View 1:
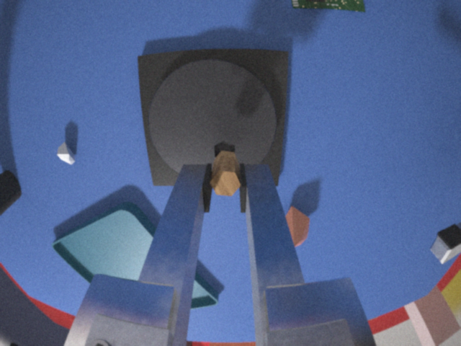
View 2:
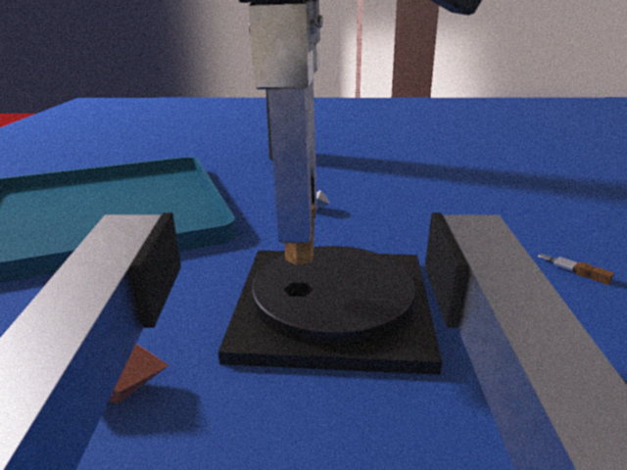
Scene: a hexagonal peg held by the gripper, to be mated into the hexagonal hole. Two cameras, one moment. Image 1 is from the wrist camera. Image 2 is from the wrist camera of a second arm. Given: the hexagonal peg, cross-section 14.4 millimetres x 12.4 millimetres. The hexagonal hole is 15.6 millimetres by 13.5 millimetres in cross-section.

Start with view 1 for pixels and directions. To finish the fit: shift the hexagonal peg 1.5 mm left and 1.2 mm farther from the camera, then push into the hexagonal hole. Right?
No. Swing the hexagonal peg's back end 2 deg farther from the camera, pivoting on its leading end. Twist it 23 deg clockwise, as seen from its back end. Then make that move, and guide it straight in.
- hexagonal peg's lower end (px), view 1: (226, 161)
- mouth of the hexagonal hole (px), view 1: (224, 151)
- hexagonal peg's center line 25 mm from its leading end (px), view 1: (225, 181)
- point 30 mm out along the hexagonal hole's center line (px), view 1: (223, 171)
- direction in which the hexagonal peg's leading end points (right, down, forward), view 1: [0.00, -0.42, 0.91]
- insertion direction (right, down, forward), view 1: [0.00, -0.46, 0.89]
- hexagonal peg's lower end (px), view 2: (299, 257)
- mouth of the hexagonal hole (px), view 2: (298, 289)
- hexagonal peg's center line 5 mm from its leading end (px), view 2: (299, 248)
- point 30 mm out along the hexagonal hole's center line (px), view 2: (297, 236)
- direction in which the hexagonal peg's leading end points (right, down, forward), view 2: [-0.03, 0.90, 0.44]
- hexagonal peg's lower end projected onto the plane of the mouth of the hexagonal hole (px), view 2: (300, 291)
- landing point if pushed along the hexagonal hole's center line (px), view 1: (227, 149)

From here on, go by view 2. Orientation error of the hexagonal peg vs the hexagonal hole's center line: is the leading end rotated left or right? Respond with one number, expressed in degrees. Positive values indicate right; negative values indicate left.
-2

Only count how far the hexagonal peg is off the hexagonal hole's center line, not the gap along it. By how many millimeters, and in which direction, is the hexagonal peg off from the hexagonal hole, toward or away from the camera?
1.7 mm toward the camera

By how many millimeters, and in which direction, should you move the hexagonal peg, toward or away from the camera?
1.7 mm away from the camera
